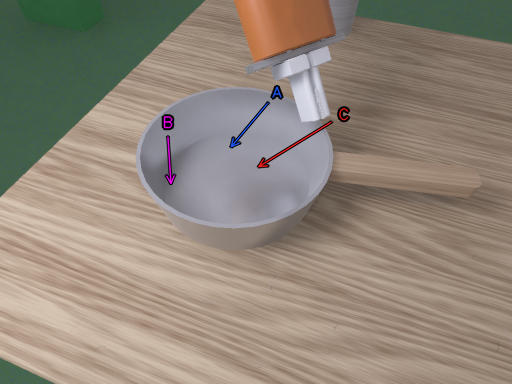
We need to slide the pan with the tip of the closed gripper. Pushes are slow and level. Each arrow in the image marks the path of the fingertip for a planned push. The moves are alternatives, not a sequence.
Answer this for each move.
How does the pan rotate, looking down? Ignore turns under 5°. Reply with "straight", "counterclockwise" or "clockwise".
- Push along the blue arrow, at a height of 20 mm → counterclockwise
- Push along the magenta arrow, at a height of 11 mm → counterclockwise
